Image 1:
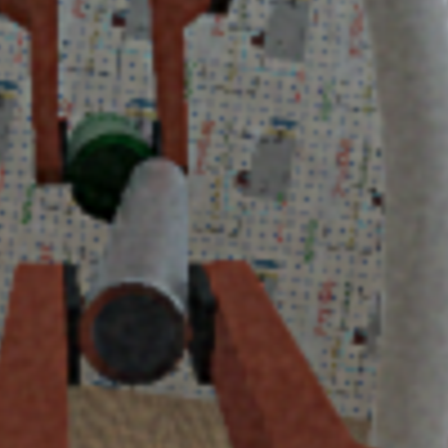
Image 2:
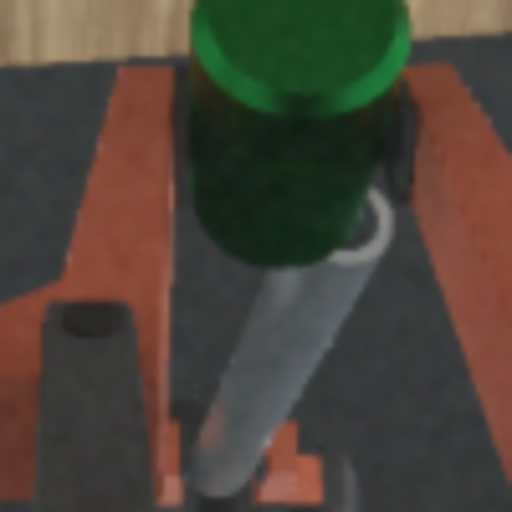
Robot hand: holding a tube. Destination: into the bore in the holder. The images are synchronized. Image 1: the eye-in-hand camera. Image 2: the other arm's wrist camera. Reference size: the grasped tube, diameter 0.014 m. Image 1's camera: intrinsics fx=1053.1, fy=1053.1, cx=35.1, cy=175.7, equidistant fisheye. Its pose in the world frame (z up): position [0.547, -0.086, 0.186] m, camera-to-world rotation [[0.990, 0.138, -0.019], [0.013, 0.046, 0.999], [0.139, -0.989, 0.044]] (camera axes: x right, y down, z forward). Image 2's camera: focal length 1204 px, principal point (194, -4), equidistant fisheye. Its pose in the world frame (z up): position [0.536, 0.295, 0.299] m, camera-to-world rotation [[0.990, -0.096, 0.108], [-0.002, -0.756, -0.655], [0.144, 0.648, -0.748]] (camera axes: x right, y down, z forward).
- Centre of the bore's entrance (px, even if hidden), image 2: (279, 188)
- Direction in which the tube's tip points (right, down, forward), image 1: [0.14, -0.13, 0.98]

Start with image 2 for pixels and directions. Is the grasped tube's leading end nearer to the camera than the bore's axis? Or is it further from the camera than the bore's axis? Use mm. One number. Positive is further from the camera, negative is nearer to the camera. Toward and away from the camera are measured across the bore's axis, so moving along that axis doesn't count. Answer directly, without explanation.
2.4

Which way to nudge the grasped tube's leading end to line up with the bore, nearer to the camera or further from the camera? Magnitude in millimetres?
Nearer, 2.4 mm
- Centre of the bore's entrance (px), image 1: (114, 178)
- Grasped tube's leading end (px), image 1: (157, 187)
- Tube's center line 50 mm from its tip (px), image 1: (151, 225)
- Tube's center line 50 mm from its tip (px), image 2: (277, 352)
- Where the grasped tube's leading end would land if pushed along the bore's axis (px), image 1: (153, 179)
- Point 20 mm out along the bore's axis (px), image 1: (119, 195)
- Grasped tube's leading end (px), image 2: (344, 218)

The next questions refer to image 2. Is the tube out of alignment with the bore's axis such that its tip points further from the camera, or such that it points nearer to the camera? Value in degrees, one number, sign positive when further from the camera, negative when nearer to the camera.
5

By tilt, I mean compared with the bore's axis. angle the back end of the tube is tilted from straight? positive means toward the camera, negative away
+5°
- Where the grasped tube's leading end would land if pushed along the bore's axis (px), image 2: (352, 186)
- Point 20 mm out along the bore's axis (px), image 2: (270, 249)
